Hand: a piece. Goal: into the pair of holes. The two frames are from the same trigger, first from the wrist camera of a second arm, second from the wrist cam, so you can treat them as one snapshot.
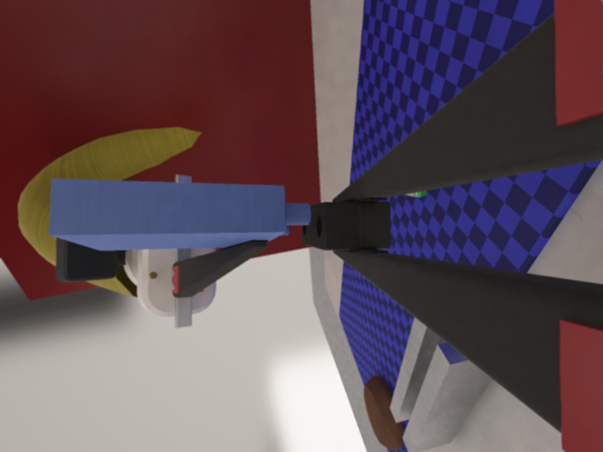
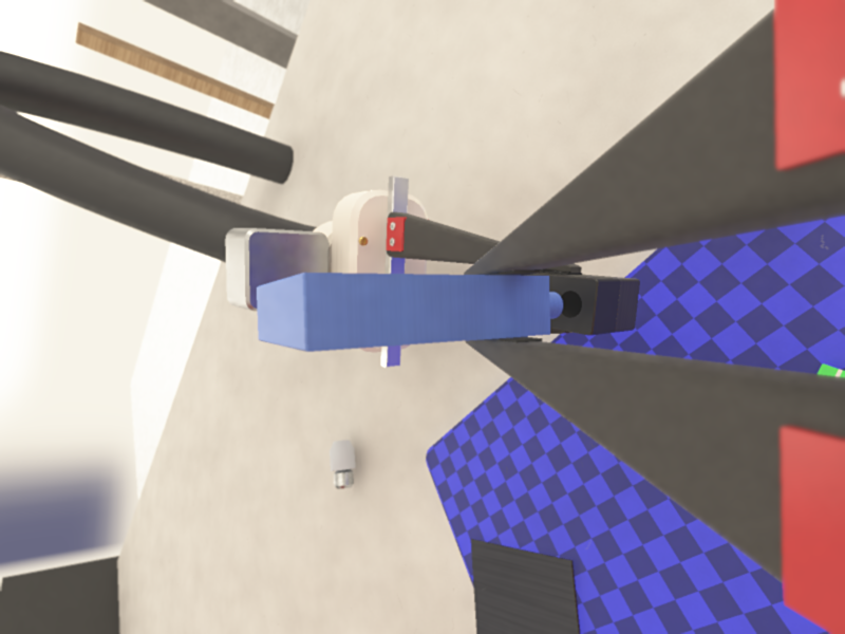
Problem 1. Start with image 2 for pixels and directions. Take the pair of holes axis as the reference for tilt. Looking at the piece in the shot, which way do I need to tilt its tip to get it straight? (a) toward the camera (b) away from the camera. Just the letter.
b
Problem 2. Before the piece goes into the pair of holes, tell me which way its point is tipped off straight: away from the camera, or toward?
Toward
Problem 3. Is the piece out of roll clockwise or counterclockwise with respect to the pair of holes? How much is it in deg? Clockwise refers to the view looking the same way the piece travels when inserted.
9° counterclockwise
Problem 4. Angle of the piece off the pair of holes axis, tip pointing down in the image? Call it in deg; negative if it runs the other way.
1
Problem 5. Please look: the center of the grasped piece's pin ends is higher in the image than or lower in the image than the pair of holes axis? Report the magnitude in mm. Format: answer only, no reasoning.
2.2 mm lower
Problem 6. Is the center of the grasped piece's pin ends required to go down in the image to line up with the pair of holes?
no
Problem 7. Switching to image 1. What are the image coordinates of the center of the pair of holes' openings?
[311, 226]
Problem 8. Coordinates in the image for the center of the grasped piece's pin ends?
[297, 221]
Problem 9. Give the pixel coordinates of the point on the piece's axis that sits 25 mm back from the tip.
[235, 221]
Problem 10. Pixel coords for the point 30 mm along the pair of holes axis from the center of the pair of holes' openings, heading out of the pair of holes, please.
[236, 227]
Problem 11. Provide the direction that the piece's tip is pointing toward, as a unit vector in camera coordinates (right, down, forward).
[0.95, -0.01, 0.30]
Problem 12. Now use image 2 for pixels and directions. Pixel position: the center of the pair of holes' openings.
[532, 298]
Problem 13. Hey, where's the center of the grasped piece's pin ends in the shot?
[520, 306]
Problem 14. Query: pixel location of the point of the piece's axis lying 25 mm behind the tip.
[456, 308]
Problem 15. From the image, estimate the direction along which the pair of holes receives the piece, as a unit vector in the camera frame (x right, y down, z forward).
[0.79, -0.05, 0.61]
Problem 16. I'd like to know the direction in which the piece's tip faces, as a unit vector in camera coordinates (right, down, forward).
[0.87, -0.03, 0.50]
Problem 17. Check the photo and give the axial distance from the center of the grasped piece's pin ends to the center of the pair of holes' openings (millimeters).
5.5
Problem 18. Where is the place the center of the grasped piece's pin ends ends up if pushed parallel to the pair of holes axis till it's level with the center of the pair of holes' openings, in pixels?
[531, 305]
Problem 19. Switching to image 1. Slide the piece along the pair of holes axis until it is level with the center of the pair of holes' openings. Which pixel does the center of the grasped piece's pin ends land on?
[310, 220]
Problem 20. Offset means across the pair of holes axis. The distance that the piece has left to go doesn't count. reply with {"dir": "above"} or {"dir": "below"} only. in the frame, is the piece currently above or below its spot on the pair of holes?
{"dir": "above"}
